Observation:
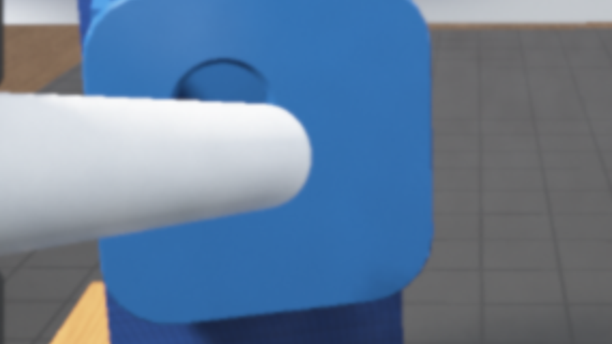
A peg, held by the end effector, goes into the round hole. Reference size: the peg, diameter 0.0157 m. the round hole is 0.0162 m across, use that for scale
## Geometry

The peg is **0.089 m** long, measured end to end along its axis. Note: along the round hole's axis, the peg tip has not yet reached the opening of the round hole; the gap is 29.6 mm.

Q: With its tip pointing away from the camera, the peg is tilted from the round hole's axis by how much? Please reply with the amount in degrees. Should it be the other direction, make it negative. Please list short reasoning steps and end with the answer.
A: Tip at (262, 157)
50 mm back along its center line: (81, 168)
If it were straight, that would be at (309, 290)
The difference has a component of 159.9 px nearer to the camera
At about 8.46 px/mm, that's 159.9 / 8.46 = 18.9 mm
Its back end leans asin(18.9 / 50) = 22° that way, so its tip points further from the camera
So: +22
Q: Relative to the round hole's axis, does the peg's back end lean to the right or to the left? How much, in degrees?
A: left, 23°
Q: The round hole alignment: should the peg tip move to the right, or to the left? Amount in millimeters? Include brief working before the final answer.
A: Tip at (262, 157), round hole at (222, 110)
Gap along the axis ≈ 29.6 mm
Pushed straight in, it lands at (244, 107)
Its miss has a component of 21.6 px to the right
Scale that way ≈ 5.73 px/mm
Offset = 21.6 / 5.73 = 3.8 mm
So: left, 3.8 mm
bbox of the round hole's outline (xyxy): [176, 65, 268, 153]
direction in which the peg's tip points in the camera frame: [0.25, 0.02, 0.97]
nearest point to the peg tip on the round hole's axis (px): (237, 160)
